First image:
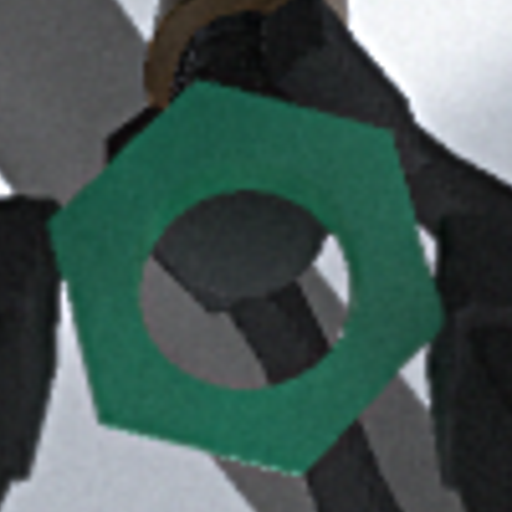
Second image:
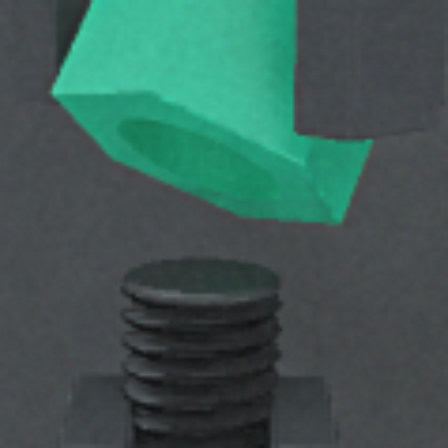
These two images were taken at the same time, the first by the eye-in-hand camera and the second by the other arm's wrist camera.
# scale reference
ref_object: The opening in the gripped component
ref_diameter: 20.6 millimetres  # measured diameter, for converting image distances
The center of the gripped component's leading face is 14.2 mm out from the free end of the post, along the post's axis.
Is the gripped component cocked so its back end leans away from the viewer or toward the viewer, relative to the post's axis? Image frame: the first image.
toward
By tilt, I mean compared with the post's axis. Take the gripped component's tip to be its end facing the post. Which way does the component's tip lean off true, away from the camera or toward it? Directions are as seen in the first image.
Away
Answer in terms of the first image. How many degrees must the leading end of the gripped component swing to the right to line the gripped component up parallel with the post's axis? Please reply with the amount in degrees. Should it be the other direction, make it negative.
0
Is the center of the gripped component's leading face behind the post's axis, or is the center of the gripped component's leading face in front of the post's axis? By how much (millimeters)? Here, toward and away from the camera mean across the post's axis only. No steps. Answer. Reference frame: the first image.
1.6 mm behind
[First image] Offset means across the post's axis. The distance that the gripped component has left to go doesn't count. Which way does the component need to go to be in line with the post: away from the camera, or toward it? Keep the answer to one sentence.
It needs to go toward the camera.
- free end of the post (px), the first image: (241, 218)
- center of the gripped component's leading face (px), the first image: (245, 292)
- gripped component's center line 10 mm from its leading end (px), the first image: (247, 281)
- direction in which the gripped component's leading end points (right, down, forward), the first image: [-0.13, 0.24, 0.96]
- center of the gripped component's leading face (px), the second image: (198, 161)
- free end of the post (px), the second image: (202, 274)
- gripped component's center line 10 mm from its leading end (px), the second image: (230, 86)
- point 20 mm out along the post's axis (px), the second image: (203, 109)
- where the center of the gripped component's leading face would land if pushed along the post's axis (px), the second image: (198, 278)
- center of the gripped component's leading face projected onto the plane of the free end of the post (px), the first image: (249, 231)
